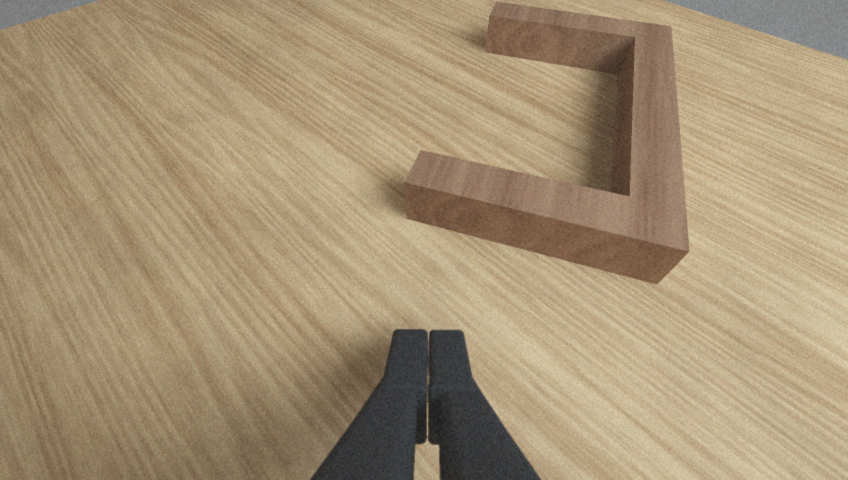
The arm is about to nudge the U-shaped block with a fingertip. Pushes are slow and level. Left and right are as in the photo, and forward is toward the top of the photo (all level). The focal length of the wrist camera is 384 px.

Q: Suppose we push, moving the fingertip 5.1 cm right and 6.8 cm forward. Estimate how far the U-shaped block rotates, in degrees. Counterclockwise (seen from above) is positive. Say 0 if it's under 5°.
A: 0

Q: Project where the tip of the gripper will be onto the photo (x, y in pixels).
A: (560, 178)
